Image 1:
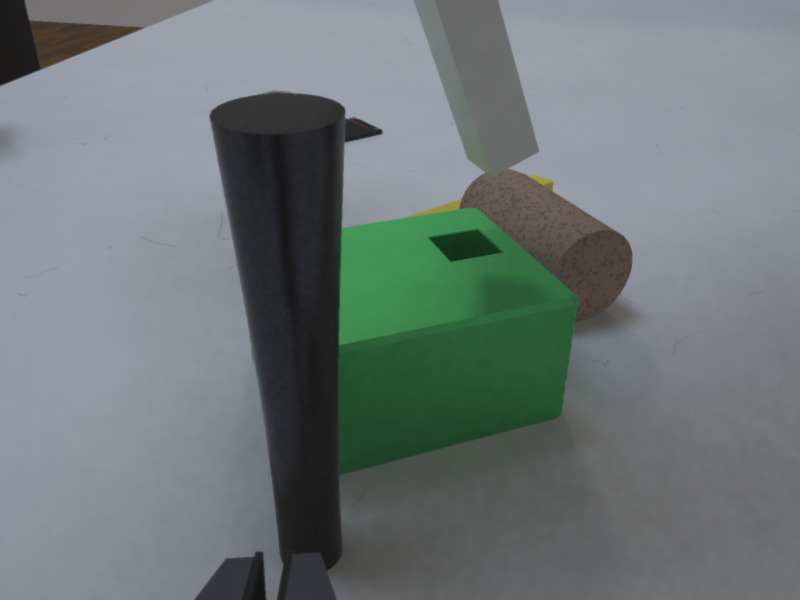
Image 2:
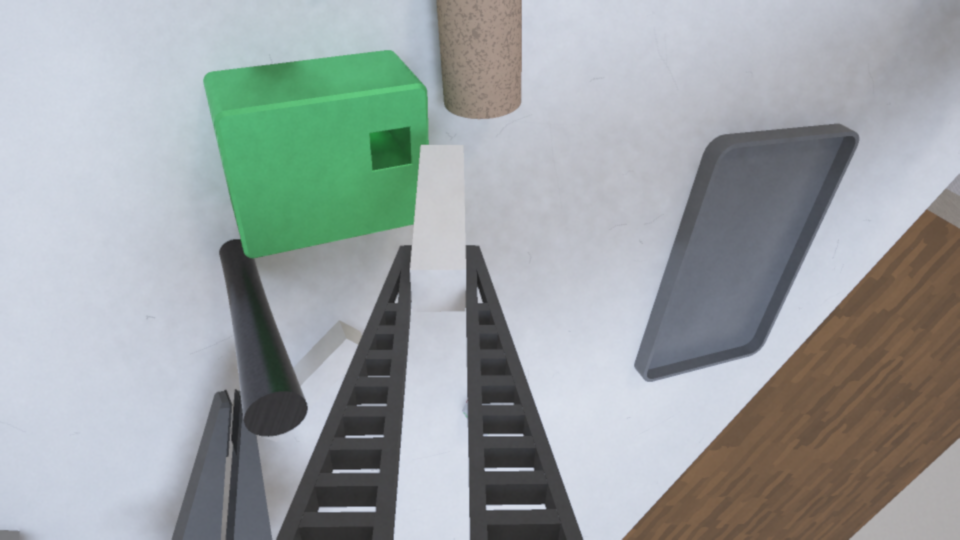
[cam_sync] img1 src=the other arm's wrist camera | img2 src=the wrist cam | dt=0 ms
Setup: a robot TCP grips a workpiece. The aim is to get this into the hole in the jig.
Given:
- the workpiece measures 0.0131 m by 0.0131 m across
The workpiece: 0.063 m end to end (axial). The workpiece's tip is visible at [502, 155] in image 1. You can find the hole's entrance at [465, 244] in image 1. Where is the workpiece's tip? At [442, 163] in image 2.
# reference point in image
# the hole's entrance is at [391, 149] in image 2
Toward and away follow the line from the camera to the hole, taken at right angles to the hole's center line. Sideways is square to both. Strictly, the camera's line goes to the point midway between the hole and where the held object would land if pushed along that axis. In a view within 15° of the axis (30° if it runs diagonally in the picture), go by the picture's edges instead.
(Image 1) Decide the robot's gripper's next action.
Swing the workpiece's rear end 19° right and 11° to the far side, pivoting on its tip. Shift the workpiece 8 mm left and 8 mm to the near side. Then slide it straight in.
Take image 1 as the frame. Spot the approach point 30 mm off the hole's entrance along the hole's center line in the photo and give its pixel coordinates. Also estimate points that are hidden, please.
[471, 126]
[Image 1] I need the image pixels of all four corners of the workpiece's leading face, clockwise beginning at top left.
[467, 158], [512, 134], [539, 151], [491, 177]
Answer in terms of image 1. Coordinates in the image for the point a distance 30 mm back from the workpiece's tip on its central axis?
[467, 39]
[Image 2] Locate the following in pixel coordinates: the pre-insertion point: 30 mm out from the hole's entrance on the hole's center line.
[421, 193]
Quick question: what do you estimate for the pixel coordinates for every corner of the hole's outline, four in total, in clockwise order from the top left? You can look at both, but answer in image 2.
[369, 133], [410, 126], [411, 163], [372, 171]
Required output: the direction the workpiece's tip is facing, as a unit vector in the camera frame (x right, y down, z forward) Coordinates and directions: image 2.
[-0.03, -0.61, 0.79]
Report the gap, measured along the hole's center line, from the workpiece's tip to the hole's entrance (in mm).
21 mm
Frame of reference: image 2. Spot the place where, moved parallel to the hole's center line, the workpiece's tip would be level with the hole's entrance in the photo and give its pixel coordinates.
[420, 135]
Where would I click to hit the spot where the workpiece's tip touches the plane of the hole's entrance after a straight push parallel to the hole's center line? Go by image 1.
[496, 232]
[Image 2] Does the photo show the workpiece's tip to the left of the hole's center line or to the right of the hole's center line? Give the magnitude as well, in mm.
right, 11 mm
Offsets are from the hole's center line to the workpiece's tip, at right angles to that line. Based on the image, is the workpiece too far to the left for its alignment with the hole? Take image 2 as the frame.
No
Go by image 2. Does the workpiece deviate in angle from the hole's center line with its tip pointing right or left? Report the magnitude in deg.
right, 19°
